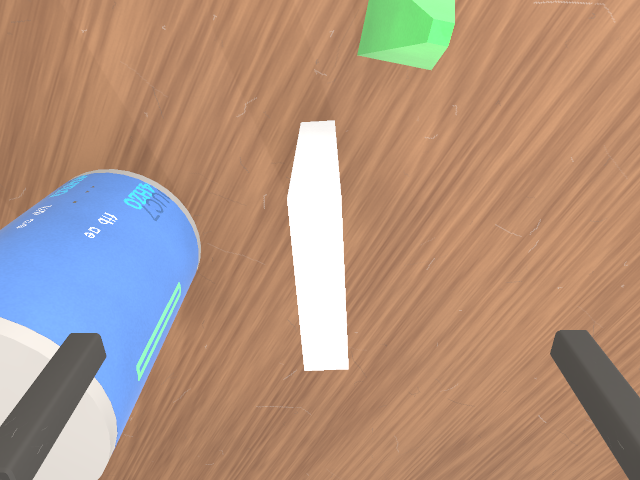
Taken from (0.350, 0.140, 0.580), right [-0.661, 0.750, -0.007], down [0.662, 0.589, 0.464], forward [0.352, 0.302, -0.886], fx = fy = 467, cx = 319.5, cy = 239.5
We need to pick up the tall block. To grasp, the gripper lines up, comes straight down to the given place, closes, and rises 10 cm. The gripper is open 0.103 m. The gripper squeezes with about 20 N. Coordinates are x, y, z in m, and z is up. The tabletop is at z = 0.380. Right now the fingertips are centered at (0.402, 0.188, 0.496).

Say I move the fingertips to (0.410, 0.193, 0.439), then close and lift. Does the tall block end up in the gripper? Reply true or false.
true
